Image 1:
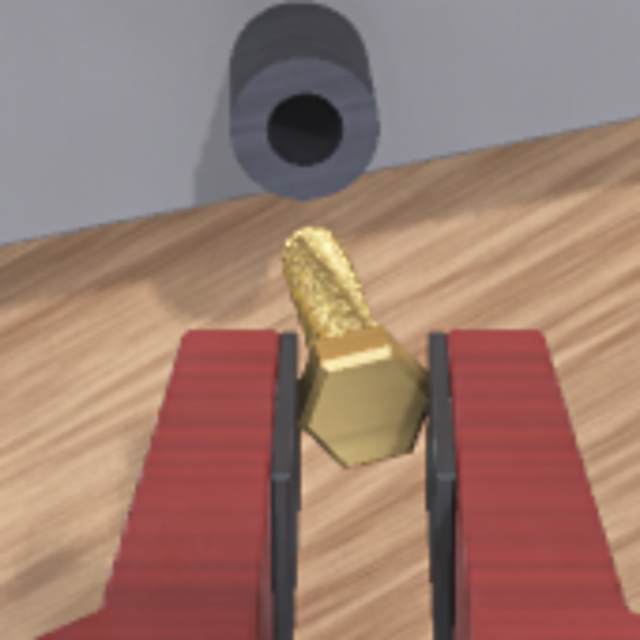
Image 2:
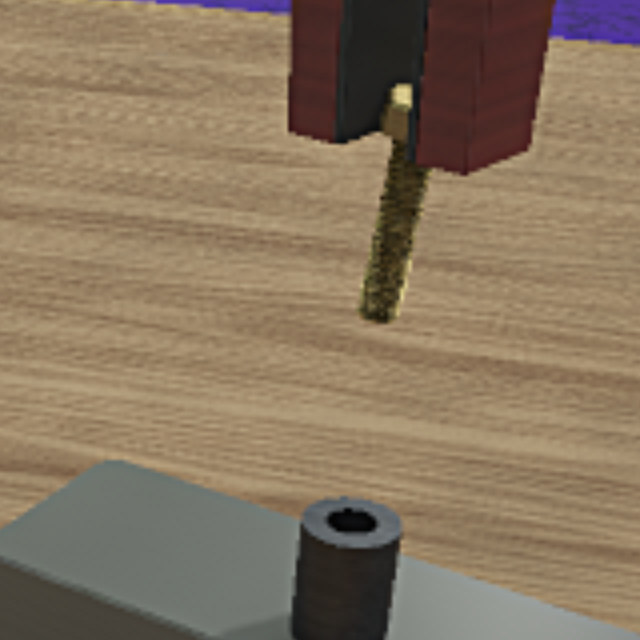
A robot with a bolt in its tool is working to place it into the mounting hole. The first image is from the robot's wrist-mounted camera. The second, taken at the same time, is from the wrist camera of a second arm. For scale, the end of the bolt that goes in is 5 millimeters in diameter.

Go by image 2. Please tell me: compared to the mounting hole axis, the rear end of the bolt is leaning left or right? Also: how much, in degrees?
Right, 5°
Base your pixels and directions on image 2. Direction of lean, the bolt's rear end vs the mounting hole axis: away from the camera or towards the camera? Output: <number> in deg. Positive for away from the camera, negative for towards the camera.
-3
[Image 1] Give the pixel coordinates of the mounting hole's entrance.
(304, 129)
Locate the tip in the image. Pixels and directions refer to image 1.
(313, 256)
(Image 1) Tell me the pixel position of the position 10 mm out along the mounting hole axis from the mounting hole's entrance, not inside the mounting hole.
(308, 172)
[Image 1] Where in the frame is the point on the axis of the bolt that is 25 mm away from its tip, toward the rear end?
(366, 406)
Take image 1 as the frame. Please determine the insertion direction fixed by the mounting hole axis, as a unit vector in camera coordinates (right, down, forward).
[-0.05, -0.36, 0.93]
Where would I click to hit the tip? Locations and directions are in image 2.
(376, 315)
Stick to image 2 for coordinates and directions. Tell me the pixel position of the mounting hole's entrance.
(351, 521)
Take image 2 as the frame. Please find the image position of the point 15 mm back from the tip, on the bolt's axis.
(404, 193)
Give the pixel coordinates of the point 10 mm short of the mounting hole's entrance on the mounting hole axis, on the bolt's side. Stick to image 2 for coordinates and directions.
(361, 450)
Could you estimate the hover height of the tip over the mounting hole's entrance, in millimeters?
27.4 mm
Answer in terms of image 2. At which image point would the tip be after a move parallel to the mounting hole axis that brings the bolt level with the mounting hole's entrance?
(350, 520)
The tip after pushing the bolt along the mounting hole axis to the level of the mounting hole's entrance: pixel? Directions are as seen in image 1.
(302, 129)
